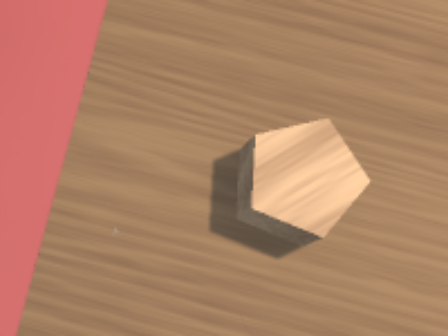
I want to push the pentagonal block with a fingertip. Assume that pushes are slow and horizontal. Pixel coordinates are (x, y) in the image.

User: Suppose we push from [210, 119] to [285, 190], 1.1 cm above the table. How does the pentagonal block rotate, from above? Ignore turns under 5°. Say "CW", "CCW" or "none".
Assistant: CCW
